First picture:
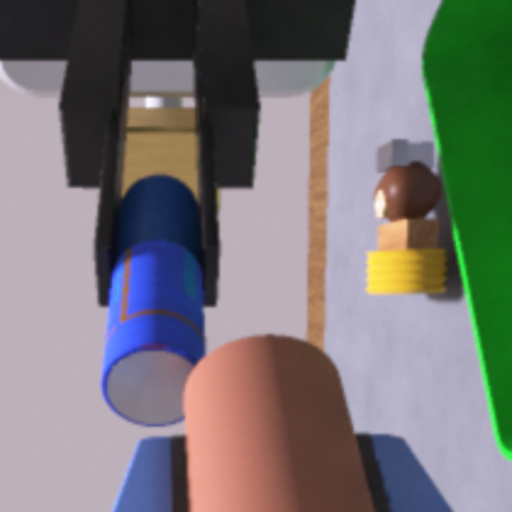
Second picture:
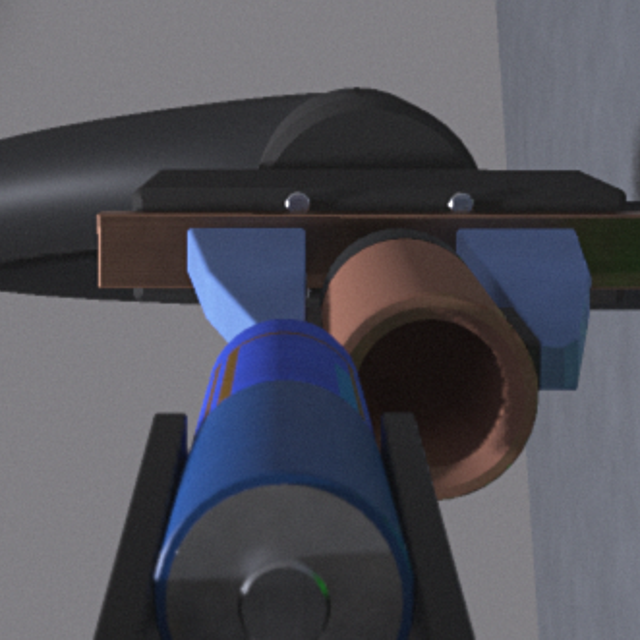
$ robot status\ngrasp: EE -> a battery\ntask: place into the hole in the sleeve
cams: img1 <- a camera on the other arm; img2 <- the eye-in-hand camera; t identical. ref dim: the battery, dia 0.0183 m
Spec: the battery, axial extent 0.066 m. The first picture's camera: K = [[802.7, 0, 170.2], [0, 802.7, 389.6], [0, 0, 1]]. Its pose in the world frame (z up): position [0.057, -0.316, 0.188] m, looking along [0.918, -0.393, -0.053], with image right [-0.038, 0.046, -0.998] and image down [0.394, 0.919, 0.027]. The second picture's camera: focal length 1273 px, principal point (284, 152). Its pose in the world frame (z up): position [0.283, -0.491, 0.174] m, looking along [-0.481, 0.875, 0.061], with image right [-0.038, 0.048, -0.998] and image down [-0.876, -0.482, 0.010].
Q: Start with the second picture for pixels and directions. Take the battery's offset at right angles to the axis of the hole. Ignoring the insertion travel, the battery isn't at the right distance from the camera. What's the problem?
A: It's too close to the camera.

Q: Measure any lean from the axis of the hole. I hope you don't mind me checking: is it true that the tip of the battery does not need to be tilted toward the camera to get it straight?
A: No

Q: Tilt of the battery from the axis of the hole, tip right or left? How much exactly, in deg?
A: 1 deg left

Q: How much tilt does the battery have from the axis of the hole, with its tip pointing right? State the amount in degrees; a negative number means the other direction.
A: -1
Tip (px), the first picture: (154, 388)
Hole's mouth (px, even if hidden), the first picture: (262, 394)
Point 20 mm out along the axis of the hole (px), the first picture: (251, 320)
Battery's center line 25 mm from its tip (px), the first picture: (156, 306)
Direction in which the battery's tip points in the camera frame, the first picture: [0.00, 0.64, -0.77]
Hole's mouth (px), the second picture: (431, 398)
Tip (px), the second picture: (284, 393)
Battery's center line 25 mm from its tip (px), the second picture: (284, 448)
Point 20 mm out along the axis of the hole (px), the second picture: (450, 449)
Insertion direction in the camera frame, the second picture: [0.02, -0.08, 1.00]
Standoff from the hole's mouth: 2.9 mm
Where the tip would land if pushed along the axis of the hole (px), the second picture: (284, 387)
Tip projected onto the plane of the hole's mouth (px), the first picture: (154, 400)

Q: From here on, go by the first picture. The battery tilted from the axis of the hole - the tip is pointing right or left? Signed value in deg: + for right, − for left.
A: -1
